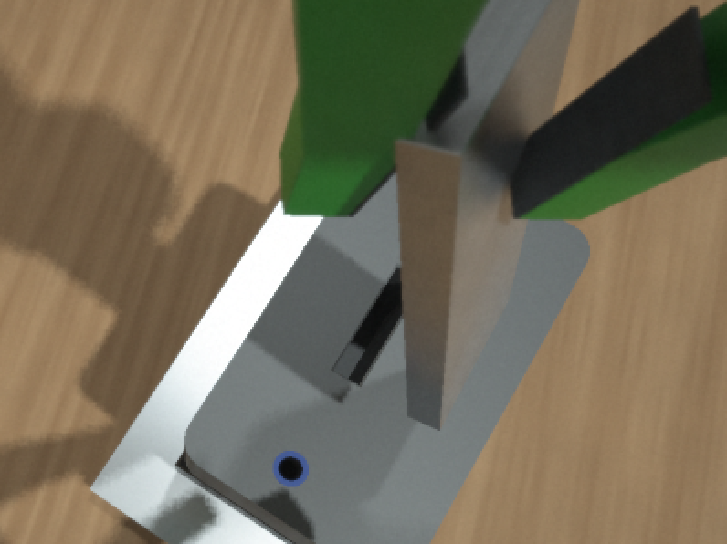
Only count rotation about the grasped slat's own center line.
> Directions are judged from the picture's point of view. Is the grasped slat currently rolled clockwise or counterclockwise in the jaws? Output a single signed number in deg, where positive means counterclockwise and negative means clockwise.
-35.0
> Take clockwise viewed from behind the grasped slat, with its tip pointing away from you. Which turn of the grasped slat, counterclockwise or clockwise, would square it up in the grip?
counterclockwise
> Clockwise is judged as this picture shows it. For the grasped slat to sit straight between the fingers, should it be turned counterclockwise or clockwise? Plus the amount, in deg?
35.0° counterclockwise
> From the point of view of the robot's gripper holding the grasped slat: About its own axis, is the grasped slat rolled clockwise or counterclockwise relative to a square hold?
clockwise
